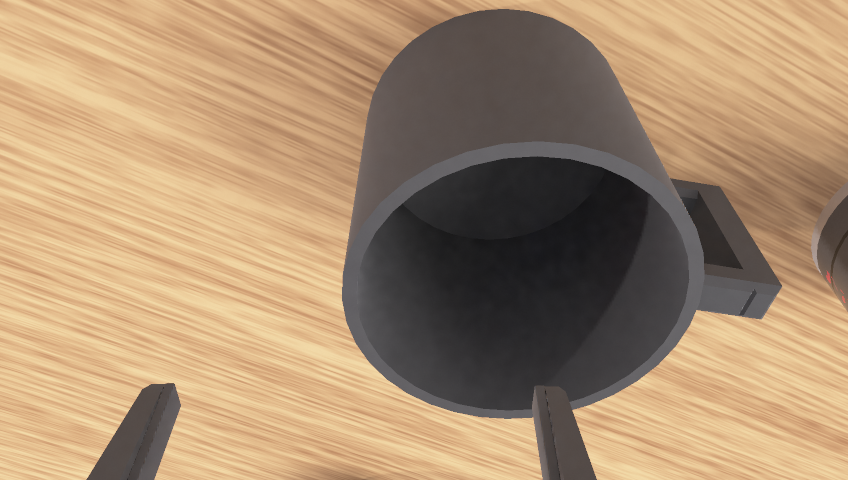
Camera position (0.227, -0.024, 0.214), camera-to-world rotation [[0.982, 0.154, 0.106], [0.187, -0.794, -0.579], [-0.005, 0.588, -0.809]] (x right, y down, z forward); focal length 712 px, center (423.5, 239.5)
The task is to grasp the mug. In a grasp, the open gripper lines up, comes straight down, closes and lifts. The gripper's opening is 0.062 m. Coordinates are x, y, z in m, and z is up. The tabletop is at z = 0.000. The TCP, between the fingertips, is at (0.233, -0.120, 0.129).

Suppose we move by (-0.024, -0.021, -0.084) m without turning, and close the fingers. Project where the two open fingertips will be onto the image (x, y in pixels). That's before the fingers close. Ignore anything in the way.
(175, 207) and (394, 208)

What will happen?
It's held firmly, and lifts cleanly.

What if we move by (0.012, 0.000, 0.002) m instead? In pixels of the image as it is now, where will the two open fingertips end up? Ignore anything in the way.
(242, 412) and (599, 415)

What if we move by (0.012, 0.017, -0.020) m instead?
(273, 258) and (608, 260)
